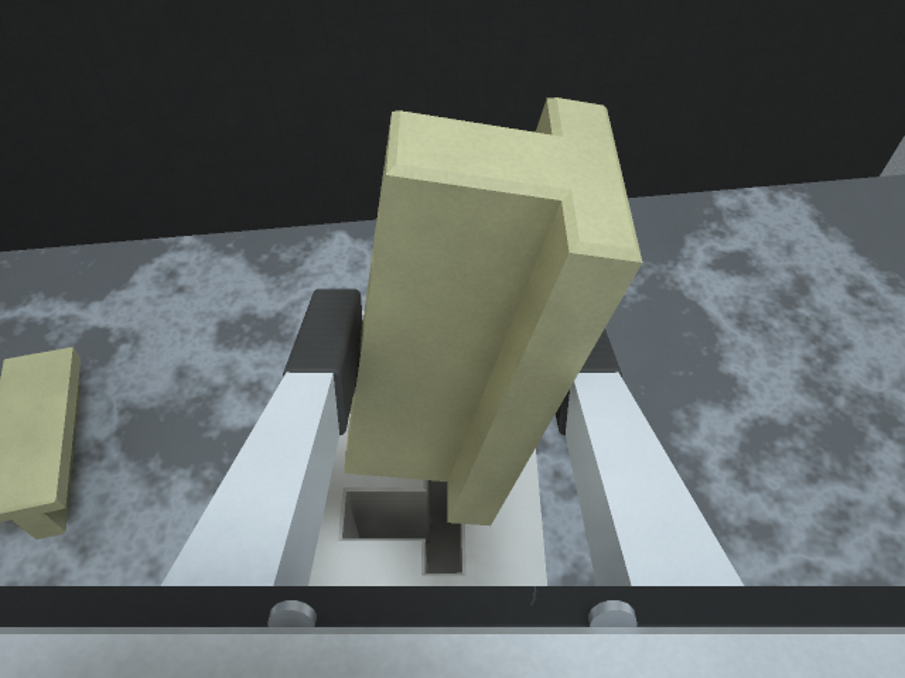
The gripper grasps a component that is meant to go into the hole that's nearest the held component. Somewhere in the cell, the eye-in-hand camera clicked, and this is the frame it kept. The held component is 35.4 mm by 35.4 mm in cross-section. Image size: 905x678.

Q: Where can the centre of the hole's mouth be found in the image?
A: x=402, y=513
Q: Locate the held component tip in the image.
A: x=417, y=454
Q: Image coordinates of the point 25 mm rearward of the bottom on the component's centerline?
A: x=434, y=401
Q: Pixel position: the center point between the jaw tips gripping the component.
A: x=452, y=318
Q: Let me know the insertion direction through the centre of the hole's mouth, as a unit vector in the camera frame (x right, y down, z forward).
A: [0.00, 0.61, 0.79]
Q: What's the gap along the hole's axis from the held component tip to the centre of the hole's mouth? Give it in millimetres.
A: 47 mm
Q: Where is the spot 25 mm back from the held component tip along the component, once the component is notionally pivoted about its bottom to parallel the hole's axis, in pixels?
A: x=413, y=401
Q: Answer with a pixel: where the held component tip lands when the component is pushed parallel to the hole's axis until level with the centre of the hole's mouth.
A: x=423, y=527
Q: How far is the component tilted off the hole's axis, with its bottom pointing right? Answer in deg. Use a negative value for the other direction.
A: -10.6
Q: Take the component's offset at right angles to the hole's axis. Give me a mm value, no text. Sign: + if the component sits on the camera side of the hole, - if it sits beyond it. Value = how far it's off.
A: 6
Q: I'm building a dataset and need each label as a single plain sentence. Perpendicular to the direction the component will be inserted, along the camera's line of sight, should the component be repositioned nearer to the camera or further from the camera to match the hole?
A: It should be repositioned further from the camera.
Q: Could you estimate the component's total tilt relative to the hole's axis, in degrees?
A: 10.6
